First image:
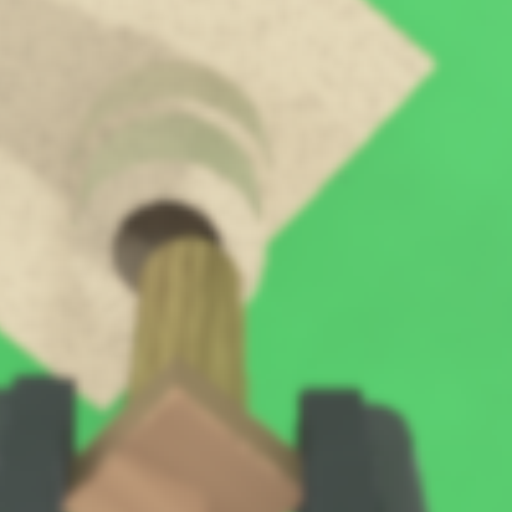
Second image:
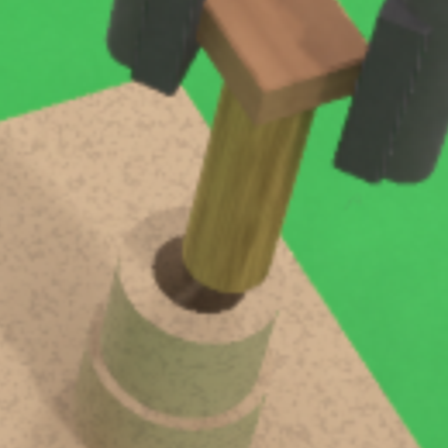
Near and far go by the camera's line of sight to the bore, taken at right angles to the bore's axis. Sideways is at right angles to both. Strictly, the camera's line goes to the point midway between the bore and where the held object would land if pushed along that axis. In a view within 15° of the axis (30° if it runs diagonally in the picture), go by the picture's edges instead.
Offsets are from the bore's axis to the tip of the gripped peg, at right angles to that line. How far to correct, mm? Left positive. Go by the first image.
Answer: 3.2 mm
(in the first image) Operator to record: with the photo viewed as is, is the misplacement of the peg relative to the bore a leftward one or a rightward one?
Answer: Rightward
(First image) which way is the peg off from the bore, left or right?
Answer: right
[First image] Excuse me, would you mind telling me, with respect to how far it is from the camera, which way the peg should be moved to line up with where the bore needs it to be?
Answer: Nearer the camera
